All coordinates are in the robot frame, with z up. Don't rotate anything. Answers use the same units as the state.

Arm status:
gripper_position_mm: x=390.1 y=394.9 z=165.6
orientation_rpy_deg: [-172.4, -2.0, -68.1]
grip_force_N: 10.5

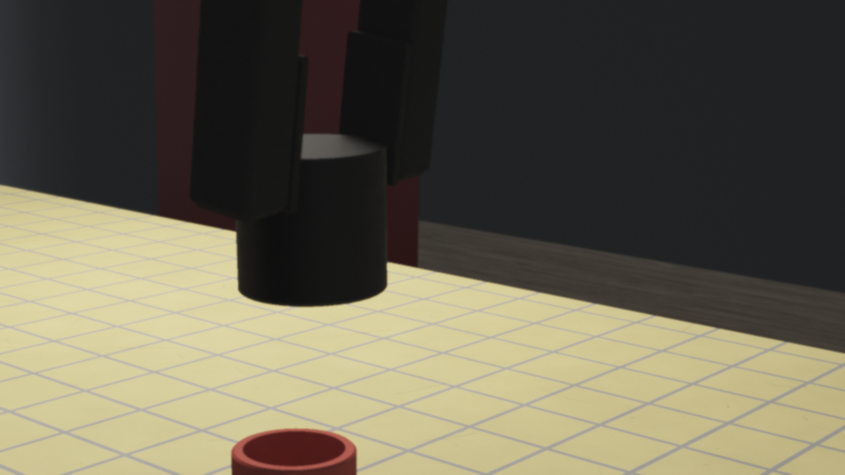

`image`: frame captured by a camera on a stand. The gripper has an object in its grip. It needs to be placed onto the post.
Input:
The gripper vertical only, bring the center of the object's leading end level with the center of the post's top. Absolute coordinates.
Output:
x=390.1 y=394.9 z=131.7

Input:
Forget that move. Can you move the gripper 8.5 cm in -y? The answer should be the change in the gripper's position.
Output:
x=0.0 y=-85.0 z=0.0
